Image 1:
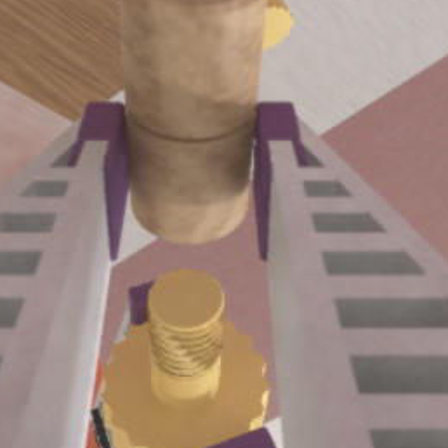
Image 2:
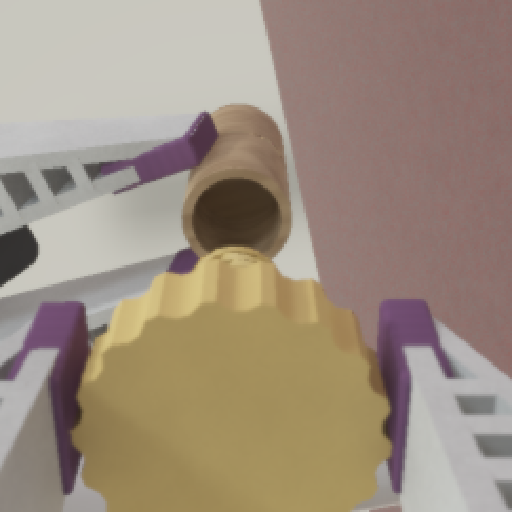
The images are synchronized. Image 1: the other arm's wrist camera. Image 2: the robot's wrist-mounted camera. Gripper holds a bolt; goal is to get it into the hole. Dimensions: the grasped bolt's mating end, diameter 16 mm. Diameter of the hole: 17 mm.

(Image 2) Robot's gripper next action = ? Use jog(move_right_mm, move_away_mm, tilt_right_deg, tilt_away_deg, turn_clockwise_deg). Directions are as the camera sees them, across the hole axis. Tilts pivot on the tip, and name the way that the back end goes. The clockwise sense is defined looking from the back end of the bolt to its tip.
jog(-0.2, -0.1, 0, 0, 0)

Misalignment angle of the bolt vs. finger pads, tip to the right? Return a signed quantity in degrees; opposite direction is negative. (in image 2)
0

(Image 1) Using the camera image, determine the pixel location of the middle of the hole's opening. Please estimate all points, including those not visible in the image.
(189, 199)

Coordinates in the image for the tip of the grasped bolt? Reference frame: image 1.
(186, 297)

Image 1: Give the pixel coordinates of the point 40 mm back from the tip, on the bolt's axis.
(184, 399)

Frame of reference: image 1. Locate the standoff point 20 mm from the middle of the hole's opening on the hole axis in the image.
(187, 270)

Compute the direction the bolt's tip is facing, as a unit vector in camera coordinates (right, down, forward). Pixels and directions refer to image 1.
[0.03, -0.75, -0.66]

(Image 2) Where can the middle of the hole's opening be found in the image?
(236, 221)

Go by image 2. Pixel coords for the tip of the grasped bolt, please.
(236, 289)

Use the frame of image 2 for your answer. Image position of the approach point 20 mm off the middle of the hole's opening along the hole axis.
(235, 265)

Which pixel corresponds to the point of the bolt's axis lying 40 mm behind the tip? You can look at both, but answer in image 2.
(232, 434)

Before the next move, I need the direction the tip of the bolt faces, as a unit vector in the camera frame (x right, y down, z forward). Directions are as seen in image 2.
[0.01, -0.48, 0.88]

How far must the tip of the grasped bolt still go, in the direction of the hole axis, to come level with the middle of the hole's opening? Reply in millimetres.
28.6 mm

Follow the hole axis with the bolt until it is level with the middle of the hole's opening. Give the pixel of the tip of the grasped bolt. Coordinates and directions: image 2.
(238, 221)

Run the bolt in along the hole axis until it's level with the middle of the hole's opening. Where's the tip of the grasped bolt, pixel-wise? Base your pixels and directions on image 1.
(188, 198)

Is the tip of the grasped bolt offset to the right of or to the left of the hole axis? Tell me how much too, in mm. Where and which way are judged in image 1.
Left, 0.2 mm

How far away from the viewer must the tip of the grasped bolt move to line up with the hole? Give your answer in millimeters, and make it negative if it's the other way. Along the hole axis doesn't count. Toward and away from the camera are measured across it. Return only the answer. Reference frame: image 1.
-0.1
